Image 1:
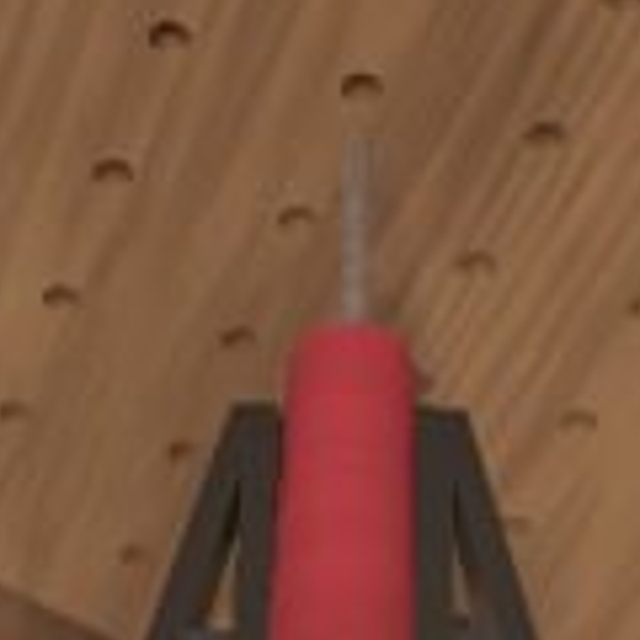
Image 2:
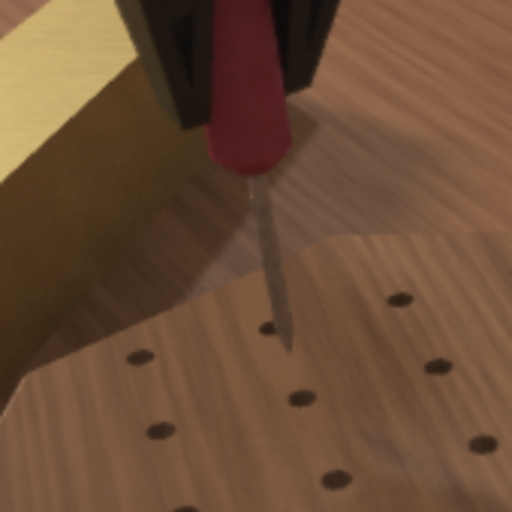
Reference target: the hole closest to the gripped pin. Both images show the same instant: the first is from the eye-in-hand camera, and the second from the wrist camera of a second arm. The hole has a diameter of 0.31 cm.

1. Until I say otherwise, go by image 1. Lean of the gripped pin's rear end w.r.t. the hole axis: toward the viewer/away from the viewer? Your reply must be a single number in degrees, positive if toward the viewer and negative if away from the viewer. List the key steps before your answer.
Leading end at (360, 121)
30 mm back along its center line: (347, 472)
If it were straight, that would be at (350, 494)
The difference has a component of 20.5 px toward the viewer
At about 11.03 px/mm, that's 20.5 / 11.03 = 1.9 mm
Its rear end leans asin(1.9 / 30) = 4° that way, so its leading end points away from the viewer
Answer: +4

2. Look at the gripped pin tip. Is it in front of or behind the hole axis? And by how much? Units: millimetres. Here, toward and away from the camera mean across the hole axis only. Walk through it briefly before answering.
Image 1: leading end at (360, 121), hole at (361, 88)
Image 2: leading end at (289, 354), hole at (301, 398)
Let g be the gap along the axis, d the offset away from image 1's camera, and s the offset to the right in image 1
s ≈ 0.0 mm
In image 1 it looks 2.3 mm out along the axis: 0.69 g + 0.72 d = 2.3
In image 2 it looks 4.5 mm out along the axis: 0.83 g - 0.5 d + 0.25 s = 4.5
Solving: g = 4.7 mm, d = -1.3 mm
Answer: in front, 1.3 mm
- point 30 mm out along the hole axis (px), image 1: (352, 441)
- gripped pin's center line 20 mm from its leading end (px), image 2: (255, 172)
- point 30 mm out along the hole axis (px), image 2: (263, 128)
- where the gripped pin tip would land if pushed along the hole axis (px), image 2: (294, 392)
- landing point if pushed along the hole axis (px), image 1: (361, 74)

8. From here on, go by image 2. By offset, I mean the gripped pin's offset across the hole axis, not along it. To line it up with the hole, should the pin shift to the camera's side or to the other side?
the camera's side

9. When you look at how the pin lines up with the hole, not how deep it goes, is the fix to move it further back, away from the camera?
No
